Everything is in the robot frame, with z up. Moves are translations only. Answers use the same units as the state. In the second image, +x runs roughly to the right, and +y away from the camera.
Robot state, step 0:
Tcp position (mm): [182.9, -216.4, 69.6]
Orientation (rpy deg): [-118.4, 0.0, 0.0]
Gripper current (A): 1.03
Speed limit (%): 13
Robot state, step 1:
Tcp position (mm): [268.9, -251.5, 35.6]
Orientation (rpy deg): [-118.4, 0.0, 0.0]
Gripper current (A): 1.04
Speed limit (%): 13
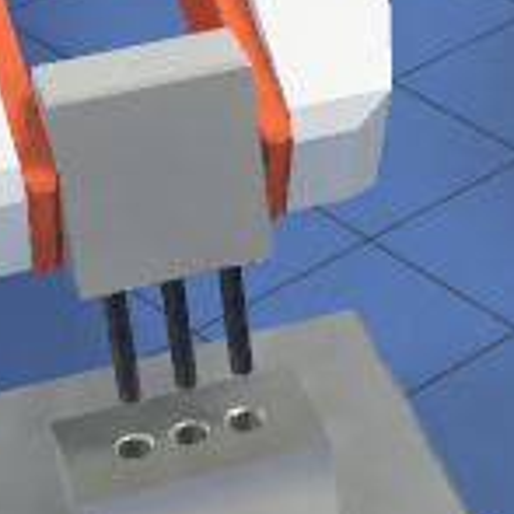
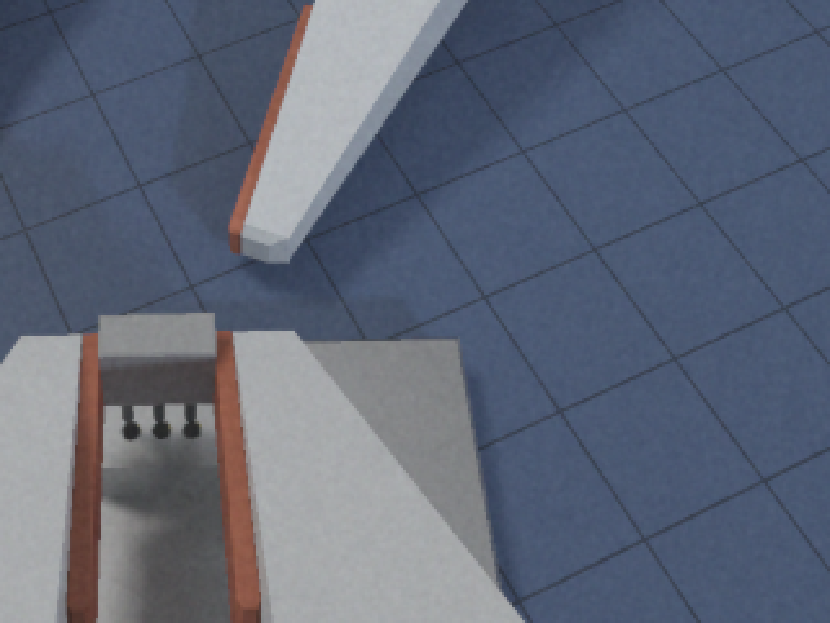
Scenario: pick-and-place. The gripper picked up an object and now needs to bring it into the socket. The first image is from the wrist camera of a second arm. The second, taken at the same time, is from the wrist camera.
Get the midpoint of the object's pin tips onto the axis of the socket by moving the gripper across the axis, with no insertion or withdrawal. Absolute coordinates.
[269.1, -251.6, 35.6]
